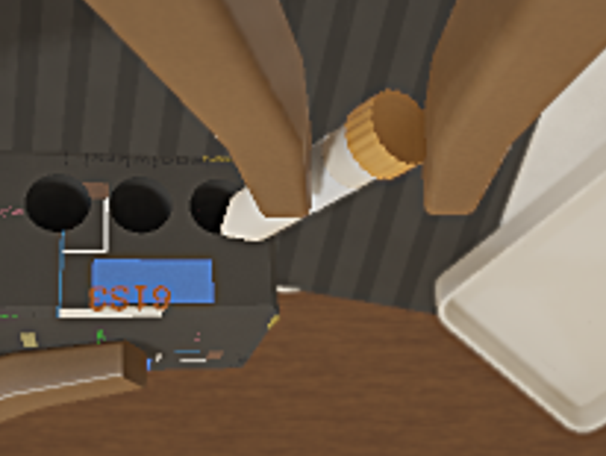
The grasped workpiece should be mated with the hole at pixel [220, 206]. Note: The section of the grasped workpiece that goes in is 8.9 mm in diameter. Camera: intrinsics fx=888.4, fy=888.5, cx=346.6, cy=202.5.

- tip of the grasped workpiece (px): x=226, y=229
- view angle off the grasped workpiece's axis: 36°
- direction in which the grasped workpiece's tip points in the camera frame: [-0.61, 0.32, 0.72]
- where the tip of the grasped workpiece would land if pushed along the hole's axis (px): x=219, y=250
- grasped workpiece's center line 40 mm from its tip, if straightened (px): x=265, y=127

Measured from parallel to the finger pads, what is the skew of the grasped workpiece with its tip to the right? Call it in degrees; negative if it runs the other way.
-38

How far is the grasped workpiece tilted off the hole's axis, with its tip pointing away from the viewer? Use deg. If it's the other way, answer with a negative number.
-7

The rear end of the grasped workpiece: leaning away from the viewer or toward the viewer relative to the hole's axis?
away

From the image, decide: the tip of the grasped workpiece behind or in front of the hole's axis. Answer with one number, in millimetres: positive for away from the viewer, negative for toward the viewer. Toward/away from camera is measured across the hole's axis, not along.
-8
